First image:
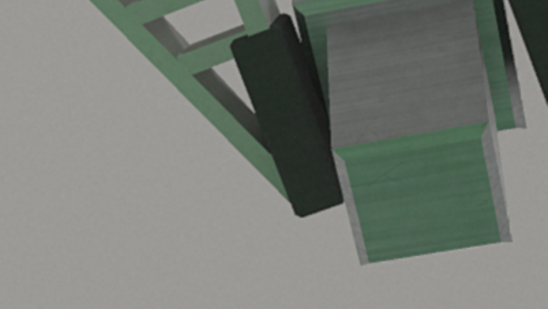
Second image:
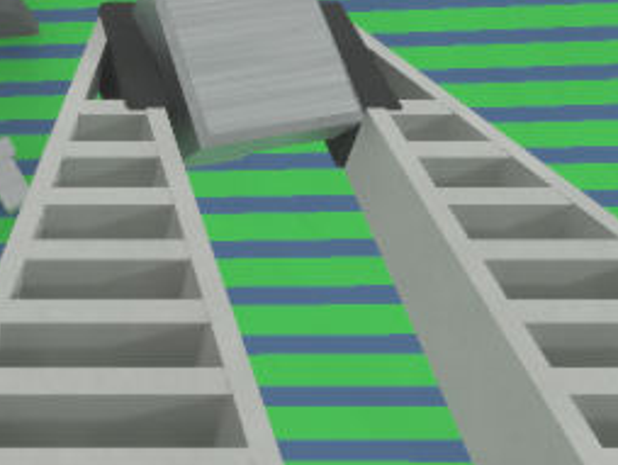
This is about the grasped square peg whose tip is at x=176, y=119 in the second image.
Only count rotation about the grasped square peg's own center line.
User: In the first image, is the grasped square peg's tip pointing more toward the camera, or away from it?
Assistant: toward
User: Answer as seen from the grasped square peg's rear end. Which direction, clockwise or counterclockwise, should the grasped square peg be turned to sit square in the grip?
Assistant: clockwise
